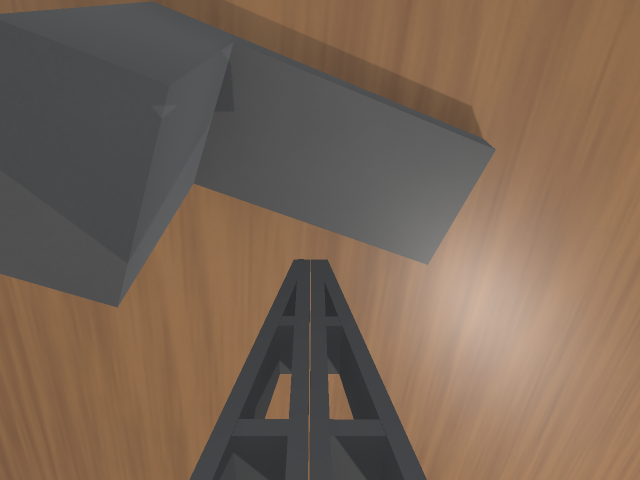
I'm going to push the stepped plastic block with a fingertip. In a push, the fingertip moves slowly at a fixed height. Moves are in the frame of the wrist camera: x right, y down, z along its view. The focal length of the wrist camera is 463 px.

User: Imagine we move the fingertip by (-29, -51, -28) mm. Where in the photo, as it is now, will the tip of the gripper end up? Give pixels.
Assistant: (138, 0)

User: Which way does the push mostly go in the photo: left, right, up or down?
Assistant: up

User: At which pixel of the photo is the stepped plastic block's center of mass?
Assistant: (220, 139)

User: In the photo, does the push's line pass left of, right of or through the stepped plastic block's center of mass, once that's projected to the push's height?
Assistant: Right of it

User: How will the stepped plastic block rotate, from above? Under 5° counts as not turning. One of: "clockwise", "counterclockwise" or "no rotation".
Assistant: counterclockwise

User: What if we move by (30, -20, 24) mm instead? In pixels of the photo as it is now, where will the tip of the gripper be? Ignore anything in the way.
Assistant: (419, 202)
